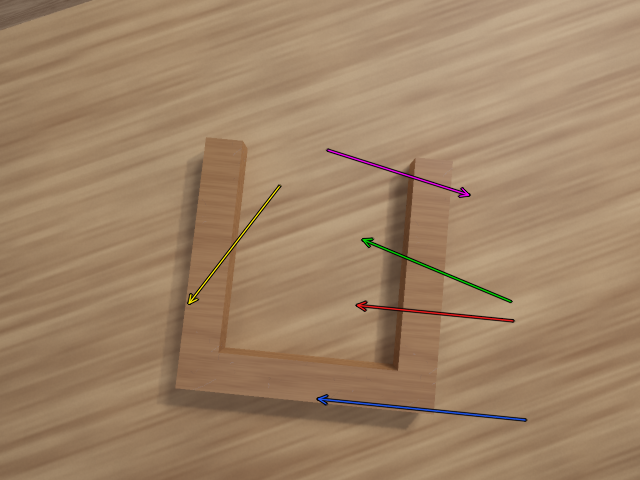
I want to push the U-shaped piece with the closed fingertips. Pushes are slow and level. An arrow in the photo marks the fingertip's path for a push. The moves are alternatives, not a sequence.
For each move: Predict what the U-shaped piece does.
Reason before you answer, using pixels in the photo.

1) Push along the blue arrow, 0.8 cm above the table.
Center of mass: (314, 299)
Path: (525, 420) to (318, 398)
Looking along the push, its line passes 4.2 cm left of the center of mass.
Pushing on the left turns it clockwise.
Answer: It slides, and turns clockwise by about 25° (seen from above).

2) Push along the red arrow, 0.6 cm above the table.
Center of mass: (314, 299)
Path: (513, 320) to (357, 305)
Looking along the push, its line passes 0.1 cm left of the center of mass.
That leaves almost no lever to turn it.
Answer: It slides along with almost no turn.
